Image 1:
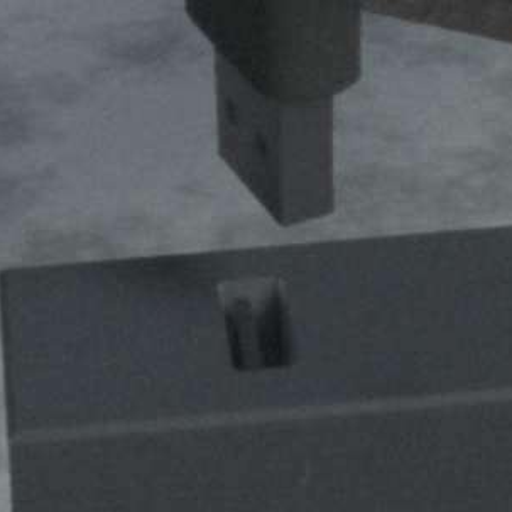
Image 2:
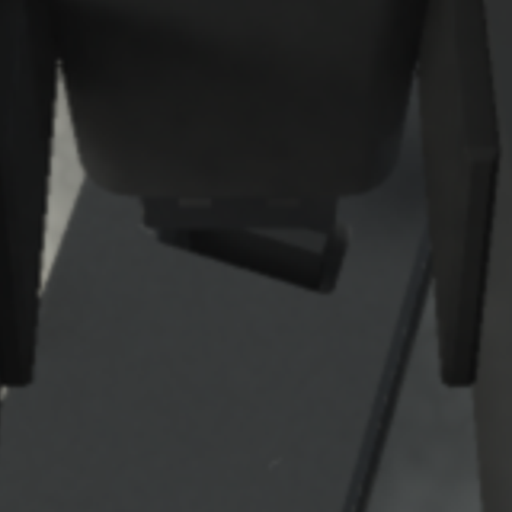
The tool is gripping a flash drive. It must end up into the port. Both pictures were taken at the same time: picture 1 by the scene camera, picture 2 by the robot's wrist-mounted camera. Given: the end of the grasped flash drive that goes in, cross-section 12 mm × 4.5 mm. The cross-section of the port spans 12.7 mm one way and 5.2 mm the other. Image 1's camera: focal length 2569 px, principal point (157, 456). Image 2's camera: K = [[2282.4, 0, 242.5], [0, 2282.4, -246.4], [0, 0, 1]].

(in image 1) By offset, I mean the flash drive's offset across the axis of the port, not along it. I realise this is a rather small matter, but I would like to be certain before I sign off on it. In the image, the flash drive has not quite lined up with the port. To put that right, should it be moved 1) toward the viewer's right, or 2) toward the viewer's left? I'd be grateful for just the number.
2

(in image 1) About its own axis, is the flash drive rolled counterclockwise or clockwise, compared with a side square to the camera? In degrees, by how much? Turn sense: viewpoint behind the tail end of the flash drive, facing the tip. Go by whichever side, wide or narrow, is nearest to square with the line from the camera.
counterclockwise, 24°

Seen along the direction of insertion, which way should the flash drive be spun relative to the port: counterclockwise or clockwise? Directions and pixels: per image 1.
It should be spun clockwise.

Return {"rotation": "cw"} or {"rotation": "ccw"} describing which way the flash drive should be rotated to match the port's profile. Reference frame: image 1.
{"rotation": "cw"}

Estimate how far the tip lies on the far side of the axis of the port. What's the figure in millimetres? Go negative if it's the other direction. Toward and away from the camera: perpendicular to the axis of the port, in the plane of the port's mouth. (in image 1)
-0.3
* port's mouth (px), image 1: (258, 322)
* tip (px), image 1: (274, 184)
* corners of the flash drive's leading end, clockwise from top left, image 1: (217, 155), (269, 142), (335, 215), (280, 229)
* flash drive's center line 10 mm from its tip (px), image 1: (272, 70)
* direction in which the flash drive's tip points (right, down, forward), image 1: [0.05, 0.79, 0.61]
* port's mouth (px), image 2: (253, 232)
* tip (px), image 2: (239, 194)
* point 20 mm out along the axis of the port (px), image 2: (254, 136)
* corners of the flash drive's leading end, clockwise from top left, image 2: (143, 159), (334, 159), (336, 229), (142, 229)
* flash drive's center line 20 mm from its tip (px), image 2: (238, 84)
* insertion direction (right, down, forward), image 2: [0.00, 0.47, 0.88]
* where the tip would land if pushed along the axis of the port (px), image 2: (239, 252)
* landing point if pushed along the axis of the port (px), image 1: (278, 323)
